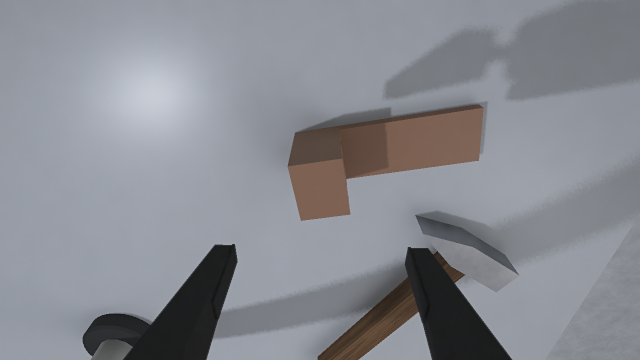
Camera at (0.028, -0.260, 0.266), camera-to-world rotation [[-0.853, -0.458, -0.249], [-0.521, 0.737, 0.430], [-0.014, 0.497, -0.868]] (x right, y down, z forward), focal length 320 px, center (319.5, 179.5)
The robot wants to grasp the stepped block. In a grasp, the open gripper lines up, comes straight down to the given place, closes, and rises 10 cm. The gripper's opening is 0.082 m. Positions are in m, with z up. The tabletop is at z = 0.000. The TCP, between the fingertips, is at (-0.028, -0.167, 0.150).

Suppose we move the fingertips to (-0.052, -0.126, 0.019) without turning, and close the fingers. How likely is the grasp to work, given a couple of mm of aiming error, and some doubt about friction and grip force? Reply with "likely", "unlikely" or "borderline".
borderline

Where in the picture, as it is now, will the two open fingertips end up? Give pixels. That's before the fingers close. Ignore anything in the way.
(276, 193) and (366, 194)

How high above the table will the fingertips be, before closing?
0.019 m
